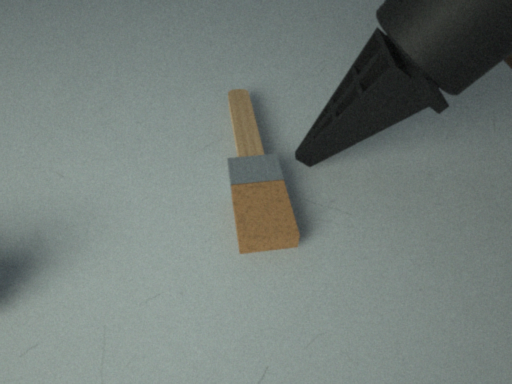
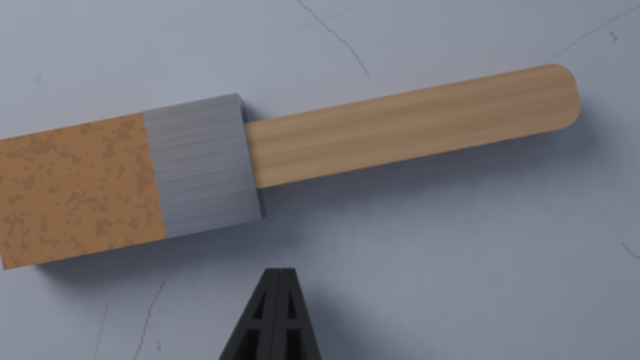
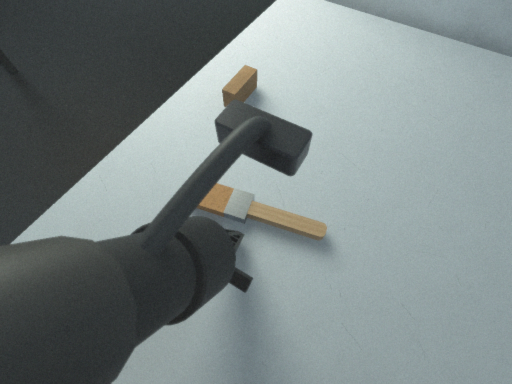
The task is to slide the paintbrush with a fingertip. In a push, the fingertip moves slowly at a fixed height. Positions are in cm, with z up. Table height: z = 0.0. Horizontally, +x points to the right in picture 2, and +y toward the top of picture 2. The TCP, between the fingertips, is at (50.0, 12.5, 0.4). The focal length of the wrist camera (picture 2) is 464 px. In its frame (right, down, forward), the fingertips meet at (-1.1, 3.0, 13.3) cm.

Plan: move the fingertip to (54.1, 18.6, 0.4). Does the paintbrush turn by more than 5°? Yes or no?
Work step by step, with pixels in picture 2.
The push goes from (281, 285) to (422, 74).
In picture 2, it goes mostly up.
The center of mass is at (250, 158).
The push's line passes right of the center of mass.
Pushing up, right of the center of mass, turns it counterclockwise.
Answer: Yes

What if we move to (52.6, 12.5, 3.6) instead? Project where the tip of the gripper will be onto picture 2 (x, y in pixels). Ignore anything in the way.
(387, 316)

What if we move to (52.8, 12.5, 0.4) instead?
(376, 285)

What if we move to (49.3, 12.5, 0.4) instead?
(254, 285)
